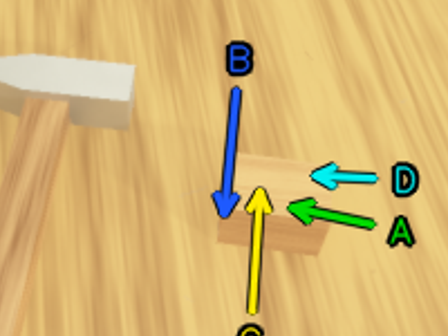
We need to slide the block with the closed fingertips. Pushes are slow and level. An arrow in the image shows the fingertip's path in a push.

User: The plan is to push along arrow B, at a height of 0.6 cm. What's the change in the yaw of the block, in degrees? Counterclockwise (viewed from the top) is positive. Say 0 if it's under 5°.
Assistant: 66

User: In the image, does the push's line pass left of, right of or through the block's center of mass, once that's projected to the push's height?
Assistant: Left of it

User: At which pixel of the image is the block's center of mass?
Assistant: [273, 204]

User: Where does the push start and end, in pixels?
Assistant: From [236, 90] to [224, 213]
